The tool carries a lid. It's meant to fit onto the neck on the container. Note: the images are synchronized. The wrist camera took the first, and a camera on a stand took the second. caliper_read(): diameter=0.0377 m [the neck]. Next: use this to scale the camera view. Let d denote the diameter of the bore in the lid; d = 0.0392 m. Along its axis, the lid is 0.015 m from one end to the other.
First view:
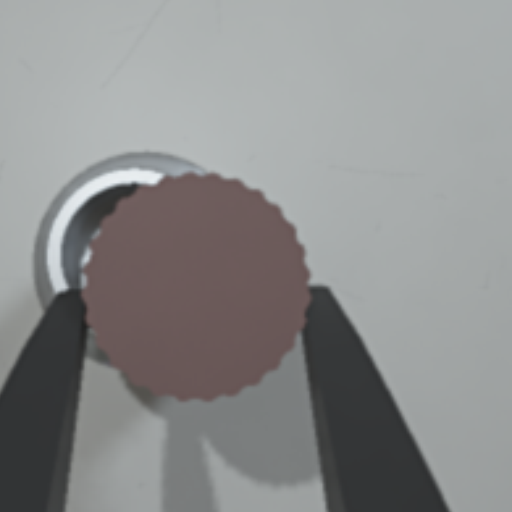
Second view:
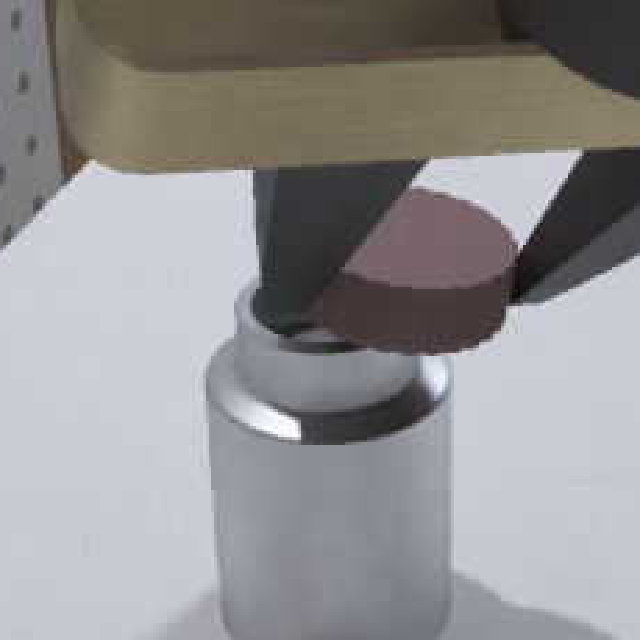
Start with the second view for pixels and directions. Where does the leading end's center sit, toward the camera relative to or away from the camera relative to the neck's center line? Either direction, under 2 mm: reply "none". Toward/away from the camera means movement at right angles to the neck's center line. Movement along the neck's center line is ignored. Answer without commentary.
toward

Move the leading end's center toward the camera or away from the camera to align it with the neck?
away

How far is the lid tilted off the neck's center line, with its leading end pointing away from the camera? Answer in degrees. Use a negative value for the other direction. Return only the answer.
-1.3

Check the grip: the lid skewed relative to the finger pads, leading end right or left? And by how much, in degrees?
left, 4.5°

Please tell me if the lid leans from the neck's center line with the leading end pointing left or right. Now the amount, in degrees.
left, 8.4°

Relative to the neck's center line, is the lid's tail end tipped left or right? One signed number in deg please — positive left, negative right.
-8.4
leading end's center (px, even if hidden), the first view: (193, 287)
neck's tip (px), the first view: (132, 252)
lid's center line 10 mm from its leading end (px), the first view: (196, 285)
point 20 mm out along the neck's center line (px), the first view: (116, 243)
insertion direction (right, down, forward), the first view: [-0.01, 0.18, 0.98]
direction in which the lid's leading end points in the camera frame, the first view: [-0.15, 0.17, 0.97]
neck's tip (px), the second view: (325, 302)
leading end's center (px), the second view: (397, 298)
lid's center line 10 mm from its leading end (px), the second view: (404, 255)
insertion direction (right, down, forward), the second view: [0.04, 0.85, 0.52]
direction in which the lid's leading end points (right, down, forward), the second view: [-0.10, 0.86, 0.50]
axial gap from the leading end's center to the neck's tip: 3 mm
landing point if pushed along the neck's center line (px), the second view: (397, 313)
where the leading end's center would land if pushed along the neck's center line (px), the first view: (194, 288)

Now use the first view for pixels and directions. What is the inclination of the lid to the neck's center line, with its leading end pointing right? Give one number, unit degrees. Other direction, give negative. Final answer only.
-8.5

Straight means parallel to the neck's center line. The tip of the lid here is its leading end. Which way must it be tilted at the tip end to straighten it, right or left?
right
